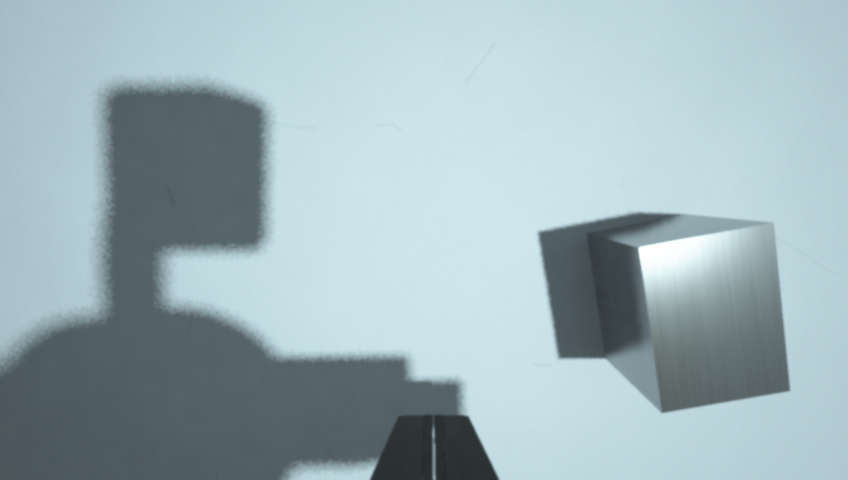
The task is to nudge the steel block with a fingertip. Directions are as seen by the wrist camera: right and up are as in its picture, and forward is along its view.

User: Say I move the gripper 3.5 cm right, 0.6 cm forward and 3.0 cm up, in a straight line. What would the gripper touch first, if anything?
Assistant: The steel block
